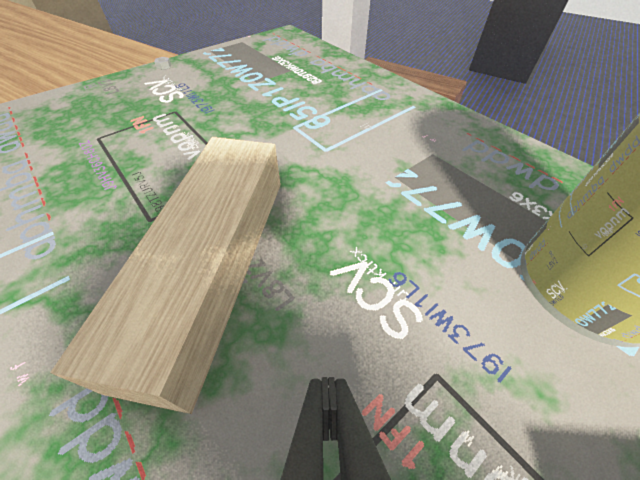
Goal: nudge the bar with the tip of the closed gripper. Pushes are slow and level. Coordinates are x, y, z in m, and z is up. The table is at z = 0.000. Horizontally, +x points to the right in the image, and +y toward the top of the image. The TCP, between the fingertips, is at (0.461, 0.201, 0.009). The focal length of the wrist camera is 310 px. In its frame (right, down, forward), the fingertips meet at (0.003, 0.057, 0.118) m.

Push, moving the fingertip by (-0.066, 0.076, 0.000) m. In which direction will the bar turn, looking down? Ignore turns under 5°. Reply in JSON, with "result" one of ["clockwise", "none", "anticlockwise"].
{"result": "none"}

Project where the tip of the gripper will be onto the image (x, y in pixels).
(200, 236)

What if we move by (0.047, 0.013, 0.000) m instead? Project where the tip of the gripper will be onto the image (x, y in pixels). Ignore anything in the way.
(443, 354)

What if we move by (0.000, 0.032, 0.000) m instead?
(326, 313)

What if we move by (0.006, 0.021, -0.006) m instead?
(339, 342)
